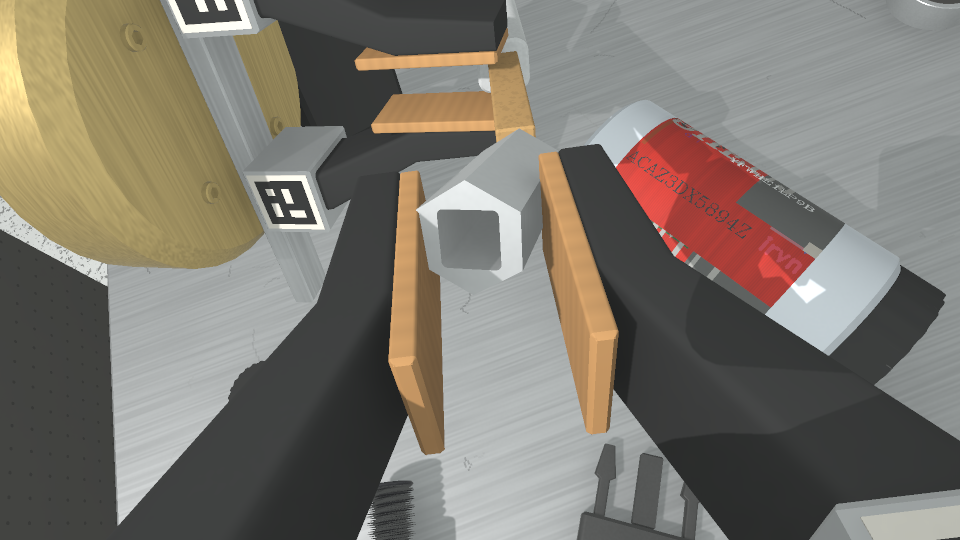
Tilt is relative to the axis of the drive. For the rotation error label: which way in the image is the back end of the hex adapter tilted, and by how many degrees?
Left, 13.6°
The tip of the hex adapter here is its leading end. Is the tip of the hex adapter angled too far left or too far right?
Too far right
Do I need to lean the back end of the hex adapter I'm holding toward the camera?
No.
